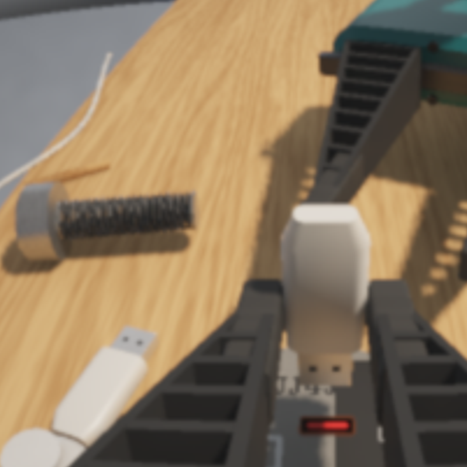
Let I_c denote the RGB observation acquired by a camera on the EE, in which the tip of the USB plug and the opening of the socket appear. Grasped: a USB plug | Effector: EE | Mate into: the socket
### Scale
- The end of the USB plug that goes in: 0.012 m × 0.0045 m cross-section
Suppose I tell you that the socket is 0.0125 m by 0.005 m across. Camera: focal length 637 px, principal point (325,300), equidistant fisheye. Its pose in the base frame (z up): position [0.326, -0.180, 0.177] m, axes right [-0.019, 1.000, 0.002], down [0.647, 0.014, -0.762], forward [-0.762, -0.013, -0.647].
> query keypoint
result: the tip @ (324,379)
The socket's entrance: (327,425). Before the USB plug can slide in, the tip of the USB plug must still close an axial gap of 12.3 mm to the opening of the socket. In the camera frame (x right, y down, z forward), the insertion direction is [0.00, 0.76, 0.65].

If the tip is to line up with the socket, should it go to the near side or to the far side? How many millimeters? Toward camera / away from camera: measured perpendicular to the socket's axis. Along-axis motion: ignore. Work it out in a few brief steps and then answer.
Tip at (324,379), socket at (327,425)
Gap along the axis ≈ 12.3 mm
Pushed straight in, it lands at (324,412)
Its miss has a component of 12.9 px to the far side
Scale that way ≈ 3.17 px/mm
Offset = 12.9 / 3.17 = 4.1 mm
Final answer: 4.1 mm to the near side
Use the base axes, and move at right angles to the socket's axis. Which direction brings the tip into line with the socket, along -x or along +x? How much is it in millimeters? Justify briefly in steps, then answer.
Move right ≈ 0.6 mm, along [-0.01, 1.00, 0.00]
Move to the far side ≈ -4.0 mm, along [-1.00, -0.01, 0.00]
x: 0.6 × -0.01 + -4.0 × -1.0 = 4.0 mm
Final answer: 4.0 mm +x
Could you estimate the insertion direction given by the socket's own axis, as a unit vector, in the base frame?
[0.00, 0.00, -1.00]
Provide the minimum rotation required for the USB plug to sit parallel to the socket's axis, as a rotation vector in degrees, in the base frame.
[0, 0, 0]
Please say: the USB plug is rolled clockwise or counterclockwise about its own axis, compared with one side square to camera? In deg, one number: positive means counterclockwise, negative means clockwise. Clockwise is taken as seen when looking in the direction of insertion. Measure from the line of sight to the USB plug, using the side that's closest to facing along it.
0
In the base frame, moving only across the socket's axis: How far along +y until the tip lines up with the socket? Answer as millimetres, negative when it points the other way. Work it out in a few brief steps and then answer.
Move right ≈ 0.6 mm, along [-0.01, 1.00, 0.00]
Move to the far side ≈ -4.0 mm, along [-1.00, -0.01, 0.00]
y: 0.6 × 1.0 + -4.0 × -0.01 = 0.6 mm
Final answer: 0.6
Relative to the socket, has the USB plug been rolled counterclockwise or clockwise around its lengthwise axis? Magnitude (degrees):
0 deg
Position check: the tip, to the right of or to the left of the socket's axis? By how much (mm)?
0.6 mm left
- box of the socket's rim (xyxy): [300, 417, 353, 433]
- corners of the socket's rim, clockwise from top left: (301,417), (352,417), (353,433), (300,433)
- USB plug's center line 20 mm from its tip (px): (325,314)
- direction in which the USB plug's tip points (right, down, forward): [-0.01, 0.76, 0.65]
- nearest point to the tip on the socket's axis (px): (327,392)
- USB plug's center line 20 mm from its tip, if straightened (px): (324,314)
